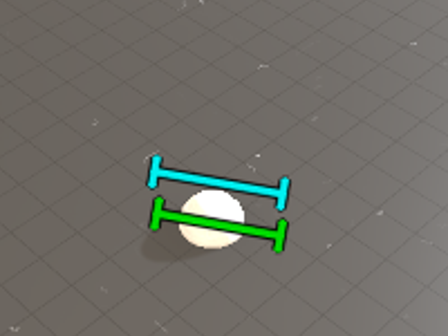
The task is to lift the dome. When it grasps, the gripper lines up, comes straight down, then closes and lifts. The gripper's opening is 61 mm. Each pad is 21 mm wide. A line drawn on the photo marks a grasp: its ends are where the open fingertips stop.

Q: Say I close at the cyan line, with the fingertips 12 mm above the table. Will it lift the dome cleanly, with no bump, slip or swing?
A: No.
